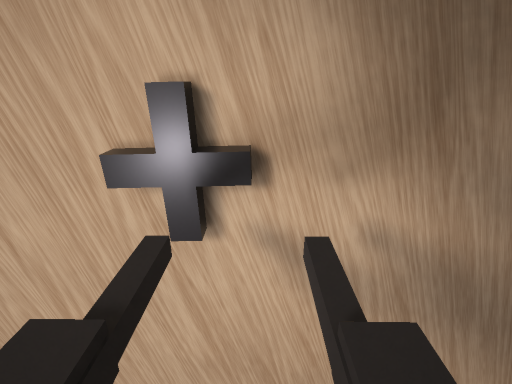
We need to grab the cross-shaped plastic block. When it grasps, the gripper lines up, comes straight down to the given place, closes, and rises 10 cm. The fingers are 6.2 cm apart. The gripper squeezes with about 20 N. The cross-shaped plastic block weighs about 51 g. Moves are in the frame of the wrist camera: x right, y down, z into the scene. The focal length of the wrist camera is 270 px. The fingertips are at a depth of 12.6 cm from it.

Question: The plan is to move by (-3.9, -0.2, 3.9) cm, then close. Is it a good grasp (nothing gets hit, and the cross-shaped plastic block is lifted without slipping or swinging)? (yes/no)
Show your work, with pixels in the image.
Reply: Open fingertips: (127, 230) and (228, 230)
Their height above the table: 2.4 cm
Way in: clear.
Between the pads: nothing. They close 0.7 cm short of it.
Answer: no
